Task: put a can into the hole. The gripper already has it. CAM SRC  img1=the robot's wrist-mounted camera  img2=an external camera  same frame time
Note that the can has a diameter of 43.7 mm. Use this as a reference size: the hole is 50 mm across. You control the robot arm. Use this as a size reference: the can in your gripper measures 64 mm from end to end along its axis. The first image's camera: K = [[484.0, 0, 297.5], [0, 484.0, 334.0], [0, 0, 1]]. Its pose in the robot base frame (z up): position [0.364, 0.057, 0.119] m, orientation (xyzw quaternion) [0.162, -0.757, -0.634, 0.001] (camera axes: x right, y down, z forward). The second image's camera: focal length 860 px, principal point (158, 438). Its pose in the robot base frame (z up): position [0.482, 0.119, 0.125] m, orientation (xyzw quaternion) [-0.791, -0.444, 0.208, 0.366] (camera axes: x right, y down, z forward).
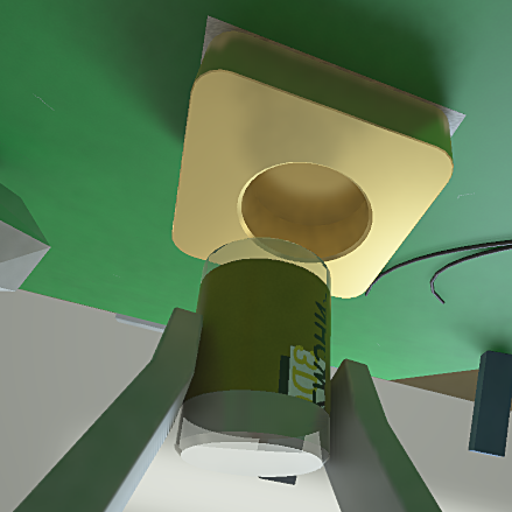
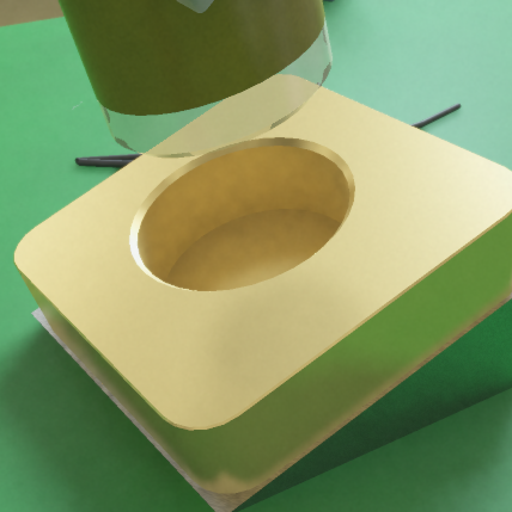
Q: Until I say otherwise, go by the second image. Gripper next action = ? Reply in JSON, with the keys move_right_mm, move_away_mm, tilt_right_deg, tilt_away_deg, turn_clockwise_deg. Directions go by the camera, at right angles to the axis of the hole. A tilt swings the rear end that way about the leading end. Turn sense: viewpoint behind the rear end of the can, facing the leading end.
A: {"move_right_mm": -2.8, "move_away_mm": 10.6, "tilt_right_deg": 0, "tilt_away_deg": -5, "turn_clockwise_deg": 0}

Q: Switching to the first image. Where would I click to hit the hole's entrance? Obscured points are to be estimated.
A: (304, 218)

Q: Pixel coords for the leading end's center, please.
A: (267, 274)

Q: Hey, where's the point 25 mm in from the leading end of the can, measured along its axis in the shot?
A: (262, 338)

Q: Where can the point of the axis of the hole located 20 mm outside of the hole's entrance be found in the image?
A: (299, 257)

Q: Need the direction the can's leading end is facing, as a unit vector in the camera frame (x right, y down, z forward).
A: [0.04, -0.88, 0.47]

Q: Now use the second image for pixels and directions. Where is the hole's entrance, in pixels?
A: (238, 209)

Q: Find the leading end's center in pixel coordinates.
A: (219, 98)

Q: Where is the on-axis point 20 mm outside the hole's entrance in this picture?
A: (215, 134)

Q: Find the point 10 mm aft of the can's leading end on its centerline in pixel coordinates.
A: (205, 48)

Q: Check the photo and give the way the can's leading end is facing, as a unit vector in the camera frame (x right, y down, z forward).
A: [0.32, 0.66, 0.68]

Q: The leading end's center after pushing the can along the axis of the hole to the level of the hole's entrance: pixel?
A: (258, 233)

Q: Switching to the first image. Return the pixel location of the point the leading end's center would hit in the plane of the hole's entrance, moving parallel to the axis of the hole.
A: (279, 206)

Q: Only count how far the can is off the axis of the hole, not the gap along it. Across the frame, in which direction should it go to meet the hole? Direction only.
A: right

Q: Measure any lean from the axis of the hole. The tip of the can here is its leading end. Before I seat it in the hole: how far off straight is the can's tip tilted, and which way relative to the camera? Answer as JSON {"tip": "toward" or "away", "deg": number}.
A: {"tip": "toward", "deg": 3.2}

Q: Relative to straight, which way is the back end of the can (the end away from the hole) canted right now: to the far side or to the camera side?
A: Far side
